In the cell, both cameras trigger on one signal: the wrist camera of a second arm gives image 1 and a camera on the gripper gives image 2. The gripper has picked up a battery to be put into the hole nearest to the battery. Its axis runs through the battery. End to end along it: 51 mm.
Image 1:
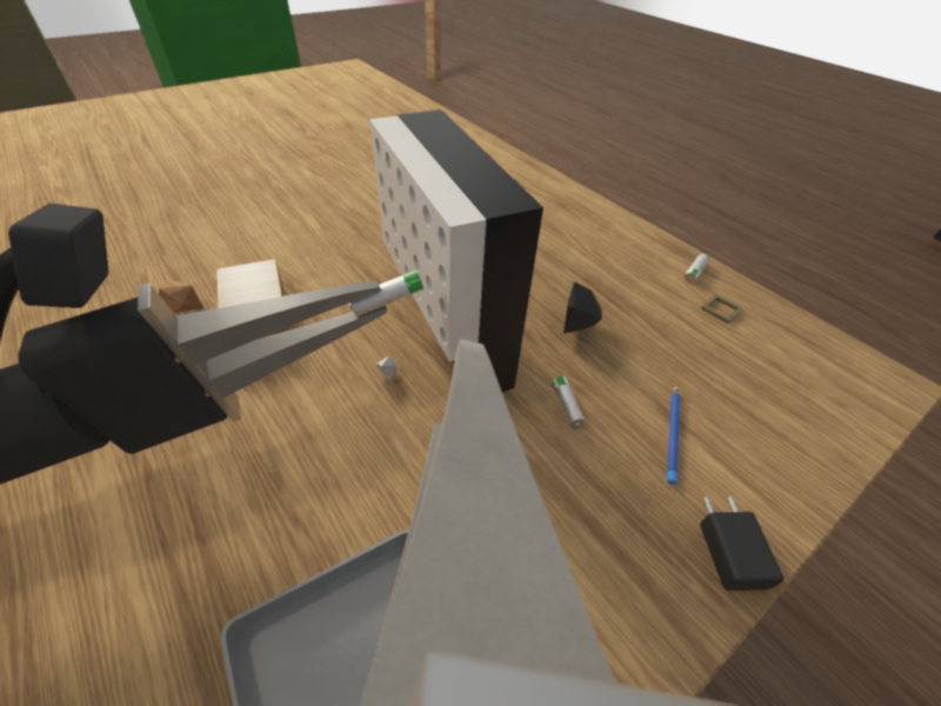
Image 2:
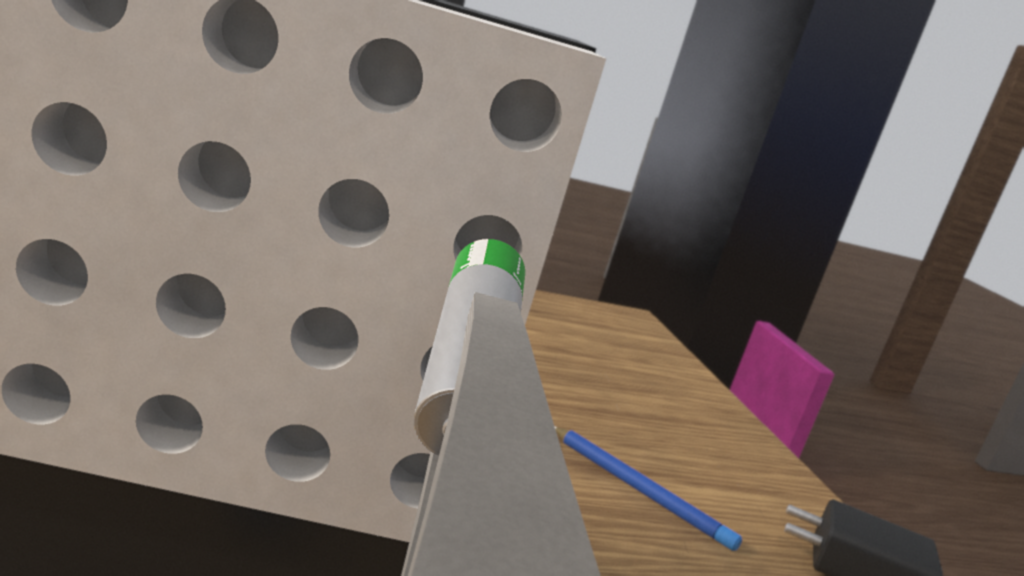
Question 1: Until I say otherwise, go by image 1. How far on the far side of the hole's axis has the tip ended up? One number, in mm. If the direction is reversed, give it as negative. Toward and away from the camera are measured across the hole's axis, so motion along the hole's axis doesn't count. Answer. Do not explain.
-0.2
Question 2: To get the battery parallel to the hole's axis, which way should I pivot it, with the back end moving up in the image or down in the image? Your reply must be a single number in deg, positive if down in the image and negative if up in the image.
-8.0
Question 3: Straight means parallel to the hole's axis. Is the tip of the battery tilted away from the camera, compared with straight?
No
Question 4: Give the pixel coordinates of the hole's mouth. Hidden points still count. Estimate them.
(442, 275)
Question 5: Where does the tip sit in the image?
(420, 280)
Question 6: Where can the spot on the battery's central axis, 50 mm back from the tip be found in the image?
(352, 306)
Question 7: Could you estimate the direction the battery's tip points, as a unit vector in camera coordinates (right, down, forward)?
[0.92, -0.38, 0.11]
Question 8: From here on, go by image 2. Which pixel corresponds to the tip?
(490, 270)
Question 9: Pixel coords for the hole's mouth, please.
(487, 248)
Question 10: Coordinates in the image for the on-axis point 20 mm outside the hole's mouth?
(489, 276)
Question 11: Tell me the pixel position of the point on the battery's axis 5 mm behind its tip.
(487, 282)
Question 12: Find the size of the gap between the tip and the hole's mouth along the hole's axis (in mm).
16.3 mm
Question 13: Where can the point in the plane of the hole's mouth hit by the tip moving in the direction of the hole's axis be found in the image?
(488, 248)
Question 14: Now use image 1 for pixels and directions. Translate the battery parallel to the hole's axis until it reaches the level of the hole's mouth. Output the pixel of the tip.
(442, 274)
